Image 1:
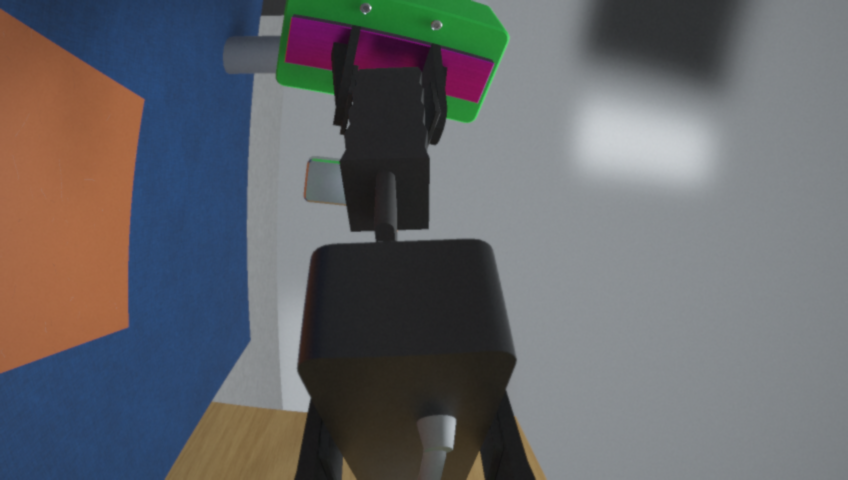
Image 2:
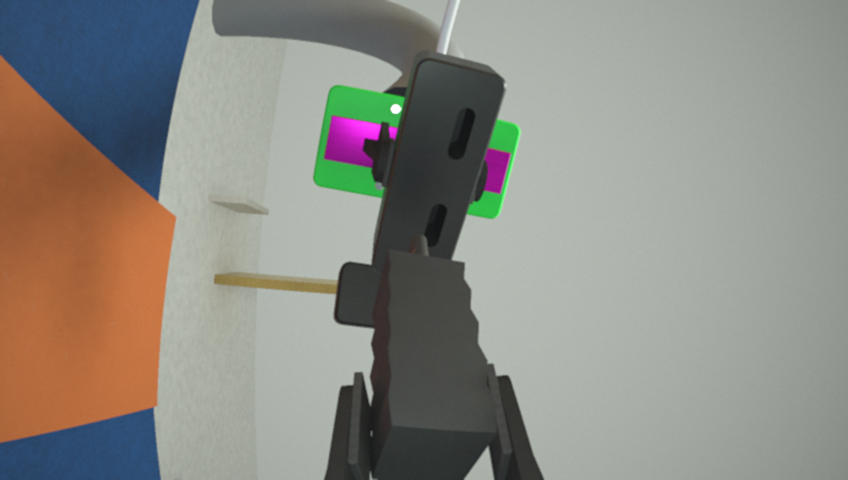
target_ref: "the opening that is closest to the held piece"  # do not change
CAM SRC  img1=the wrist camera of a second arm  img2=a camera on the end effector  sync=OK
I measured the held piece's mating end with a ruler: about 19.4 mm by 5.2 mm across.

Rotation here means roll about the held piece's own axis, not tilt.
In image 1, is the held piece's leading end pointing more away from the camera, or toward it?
Toward
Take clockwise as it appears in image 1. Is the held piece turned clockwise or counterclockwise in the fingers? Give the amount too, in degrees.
Counterclockwise, 17 deg
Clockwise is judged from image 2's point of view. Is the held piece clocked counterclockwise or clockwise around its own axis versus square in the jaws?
Clockwise
